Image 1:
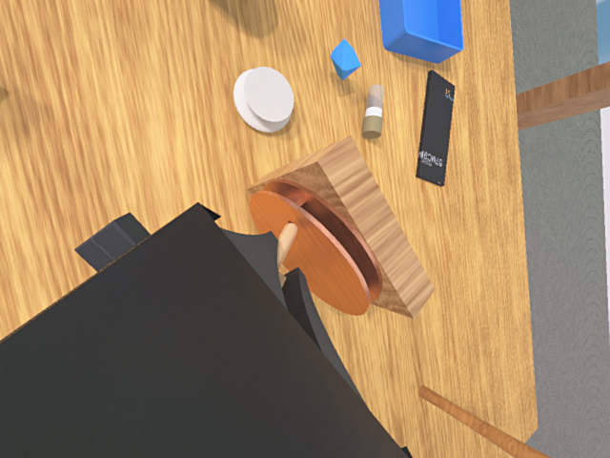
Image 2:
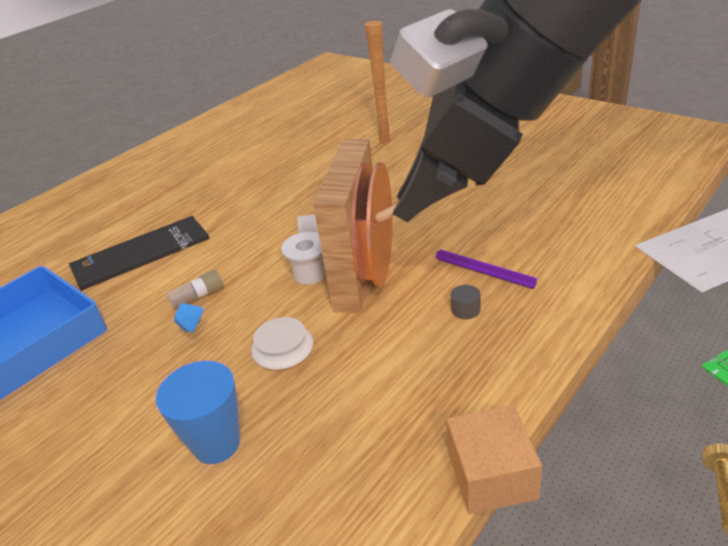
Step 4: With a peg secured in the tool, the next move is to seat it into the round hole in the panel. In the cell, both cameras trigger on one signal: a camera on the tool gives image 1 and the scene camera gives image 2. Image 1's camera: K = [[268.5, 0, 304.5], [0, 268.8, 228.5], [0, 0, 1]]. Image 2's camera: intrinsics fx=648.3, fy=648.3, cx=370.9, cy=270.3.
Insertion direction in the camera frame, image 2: [-0.98, -0.02, 0.20]
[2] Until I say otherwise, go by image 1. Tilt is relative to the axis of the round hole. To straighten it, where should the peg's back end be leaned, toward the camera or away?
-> It should be leaned away from the camera.
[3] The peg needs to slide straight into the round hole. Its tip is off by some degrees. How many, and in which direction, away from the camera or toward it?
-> 21 degrees, away from the camera.
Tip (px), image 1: [293, 225]
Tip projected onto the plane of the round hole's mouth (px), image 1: [295, 223]
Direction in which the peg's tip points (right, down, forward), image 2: [-0.87, 0.40, 0.30]
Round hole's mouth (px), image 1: [293, 226]
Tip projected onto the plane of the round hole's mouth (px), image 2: [373, 219]
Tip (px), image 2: [375, 219]
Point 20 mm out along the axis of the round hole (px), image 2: [401, 224]
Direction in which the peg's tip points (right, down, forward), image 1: [0.33, -0.69, 0.65]
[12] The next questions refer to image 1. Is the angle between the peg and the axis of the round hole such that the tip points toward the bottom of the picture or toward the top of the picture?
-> Up
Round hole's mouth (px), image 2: [374, 223]
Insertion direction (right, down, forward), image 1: [0.68, -0.62, 0.38]
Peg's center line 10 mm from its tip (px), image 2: [387, 213]
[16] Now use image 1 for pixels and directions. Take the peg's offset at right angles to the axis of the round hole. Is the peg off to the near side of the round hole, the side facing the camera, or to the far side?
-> near
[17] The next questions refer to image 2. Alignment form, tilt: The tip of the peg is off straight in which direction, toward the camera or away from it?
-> The tip is off straight by 6° away from the camera.
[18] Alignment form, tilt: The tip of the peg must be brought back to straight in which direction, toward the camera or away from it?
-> The tip must be brought back 6° toward the camera.
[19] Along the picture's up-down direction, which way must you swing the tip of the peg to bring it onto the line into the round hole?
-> Upward
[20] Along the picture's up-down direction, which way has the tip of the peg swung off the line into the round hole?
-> Downward
